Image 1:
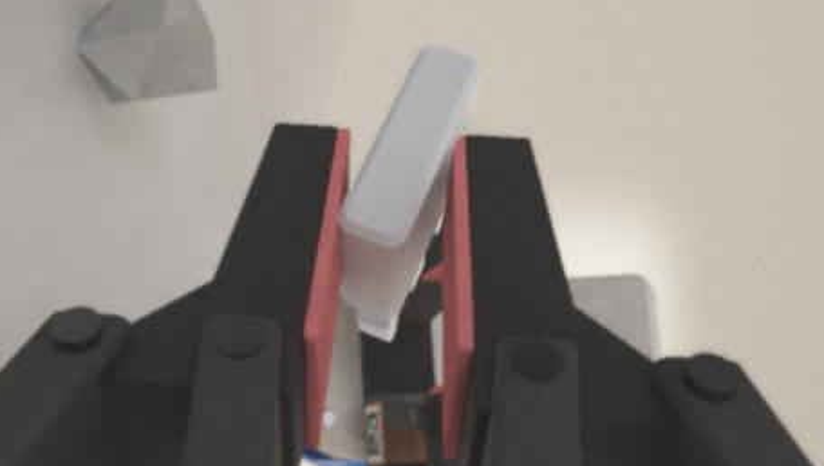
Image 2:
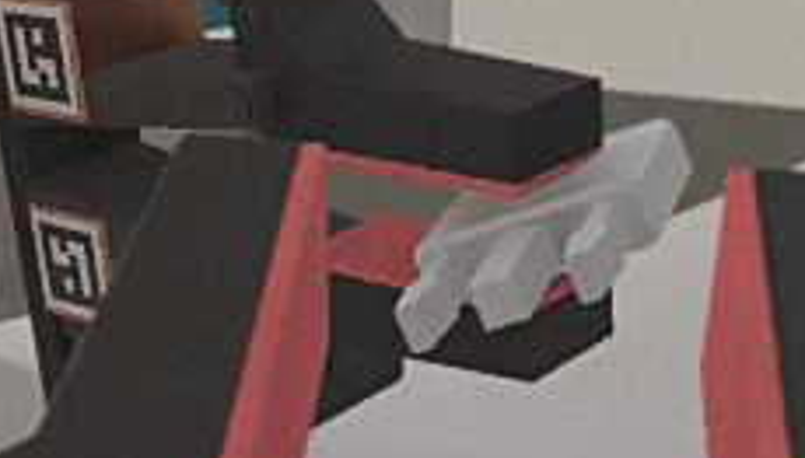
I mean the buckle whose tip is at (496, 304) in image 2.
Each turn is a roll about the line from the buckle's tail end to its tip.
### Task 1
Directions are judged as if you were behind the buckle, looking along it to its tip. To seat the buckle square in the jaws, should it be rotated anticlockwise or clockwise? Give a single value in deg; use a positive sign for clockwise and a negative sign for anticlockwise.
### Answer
-19.0
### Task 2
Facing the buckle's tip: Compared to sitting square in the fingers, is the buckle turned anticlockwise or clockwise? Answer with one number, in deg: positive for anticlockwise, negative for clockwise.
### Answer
19.0
